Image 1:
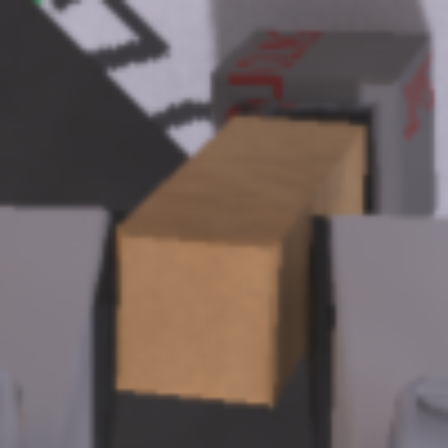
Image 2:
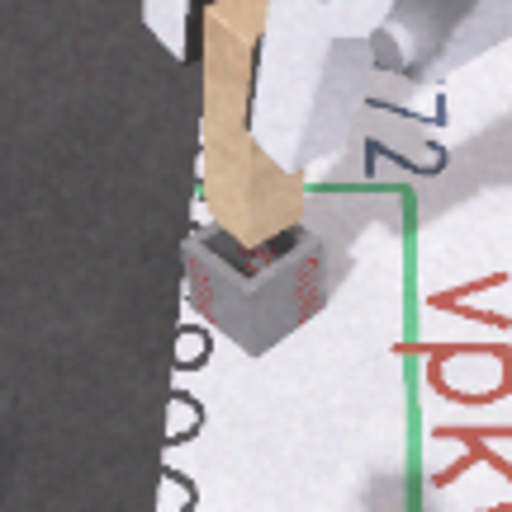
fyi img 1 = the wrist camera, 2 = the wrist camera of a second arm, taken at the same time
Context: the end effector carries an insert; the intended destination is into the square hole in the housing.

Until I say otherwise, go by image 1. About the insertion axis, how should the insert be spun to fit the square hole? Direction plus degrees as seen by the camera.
CCW 3°
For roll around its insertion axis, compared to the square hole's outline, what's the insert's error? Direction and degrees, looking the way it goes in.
Clockwise 3°
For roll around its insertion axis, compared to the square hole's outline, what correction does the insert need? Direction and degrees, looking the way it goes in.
Counterclockwise 3°
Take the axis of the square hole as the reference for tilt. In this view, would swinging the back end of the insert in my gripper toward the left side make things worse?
No
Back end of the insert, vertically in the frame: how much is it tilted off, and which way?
4°, up
